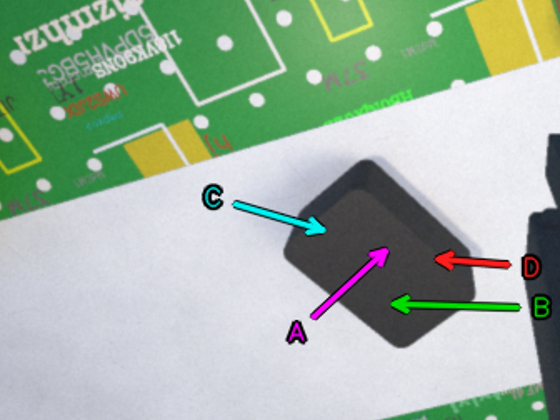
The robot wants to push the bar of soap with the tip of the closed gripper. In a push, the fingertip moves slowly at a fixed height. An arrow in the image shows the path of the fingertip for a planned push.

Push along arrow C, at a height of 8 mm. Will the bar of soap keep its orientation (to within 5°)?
Yes
